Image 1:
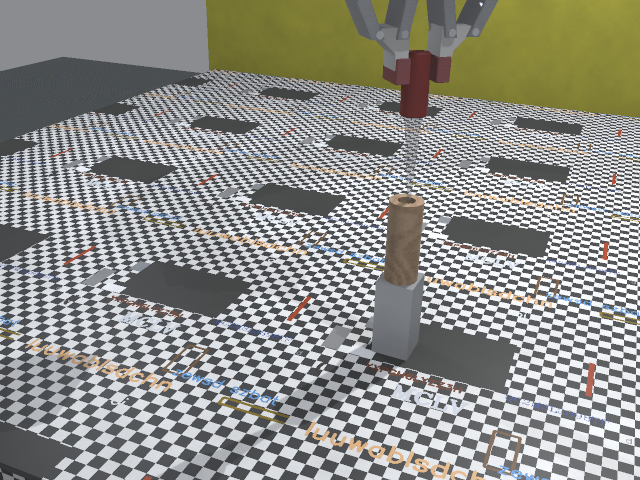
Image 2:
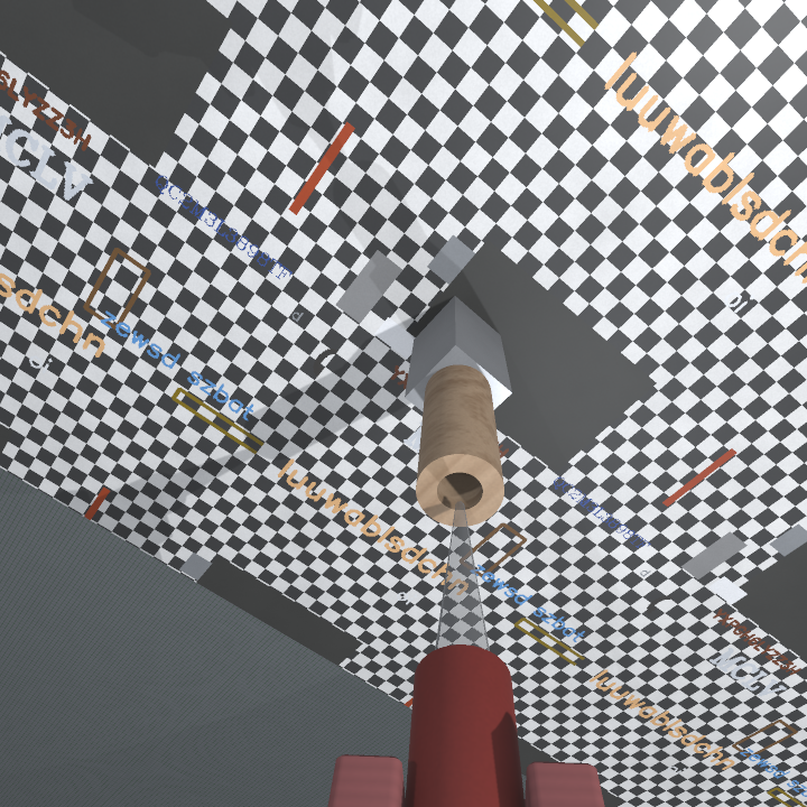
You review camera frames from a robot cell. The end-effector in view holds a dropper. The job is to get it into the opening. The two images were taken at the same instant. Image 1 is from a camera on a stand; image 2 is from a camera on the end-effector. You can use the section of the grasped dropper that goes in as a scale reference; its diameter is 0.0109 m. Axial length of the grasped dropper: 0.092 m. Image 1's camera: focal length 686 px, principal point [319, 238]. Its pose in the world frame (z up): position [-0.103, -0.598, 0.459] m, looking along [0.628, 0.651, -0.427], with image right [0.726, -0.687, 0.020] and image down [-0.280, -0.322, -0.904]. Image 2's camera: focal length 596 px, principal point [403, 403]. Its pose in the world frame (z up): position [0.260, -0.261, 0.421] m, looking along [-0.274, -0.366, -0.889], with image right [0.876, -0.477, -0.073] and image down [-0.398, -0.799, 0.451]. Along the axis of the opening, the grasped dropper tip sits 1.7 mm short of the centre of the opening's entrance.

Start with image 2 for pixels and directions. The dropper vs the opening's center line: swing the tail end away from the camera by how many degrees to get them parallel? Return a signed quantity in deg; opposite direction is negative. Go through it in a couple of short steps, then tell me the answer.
Tip at [459, 504]
50 mm back along its center line: [462, 659]
If it were straight, that would be at [463, 670]
The difference has a component of 10.1 px nearer to the camera
At about 3.84 px/mm, that's 10.1 / 3.84 = 2.6 mm
Its tail end leans asin(2.6 / 50) = 3° that way, so its tip points further from the camera
Answer: 3
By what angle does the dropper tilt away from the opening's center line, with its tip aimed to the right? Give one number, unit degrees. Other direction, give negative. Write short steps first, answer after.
Tip at [459, 504]
50 mm back along its center line: [462, 659]
If it were straight, that would be at [463, 670]
The difference has a component of 0.5 px to the left
At about 5.55 px/mm, that's 0.5 / 5.55 = 0.1 mm
Its tail end leans asin(0.1 / 50) = 0° that way
Answer: 0
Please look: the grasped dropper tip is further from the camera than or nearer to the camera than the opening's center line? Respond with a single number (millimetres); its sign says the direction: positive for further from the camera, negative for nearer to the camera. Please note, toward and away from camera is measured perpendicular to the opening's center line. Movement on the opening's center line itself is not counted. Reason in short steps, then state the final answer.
Image 2: tip at [459, 504], opening at [459, 491]
Image 1: tip at [408, 199], opening at [406, 200]
Let g be the gap along the axis, d the offset away from image 2's camera, and s the offset to the right in image 2
s ≈ 0.0 mm
In image 2 it looks 3.3 mm out along the axis: 0.58 g + 0.82 d = 3.3
In image 1 it looks 0.7 mm out along the axis: 0.93 g - 0.33 d + 0.16 s = 0.7
Solving: g = 1.7 mm, d = 2.8 mm
Answer: 2.8
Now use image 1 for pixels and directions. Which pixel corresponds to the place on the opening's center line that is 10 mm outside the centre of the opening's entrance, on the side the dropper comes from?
[408, 185]
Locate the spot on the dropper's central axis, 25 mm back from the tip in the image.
[410, 161]
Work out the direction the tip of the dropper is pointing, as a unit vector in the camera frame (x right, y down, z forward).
[0.00, 0.92, 0.38]
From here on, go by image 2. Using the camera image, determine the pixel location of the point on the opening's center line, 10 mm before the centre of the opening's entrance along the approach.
[460, 515]
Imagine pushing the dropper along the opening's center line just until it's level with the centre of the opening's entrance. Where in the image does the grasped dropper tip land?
[459, 500]
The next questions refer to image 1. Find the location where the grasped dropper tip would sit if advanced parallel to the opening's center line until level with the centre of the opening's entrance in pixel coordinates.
[408, 201]
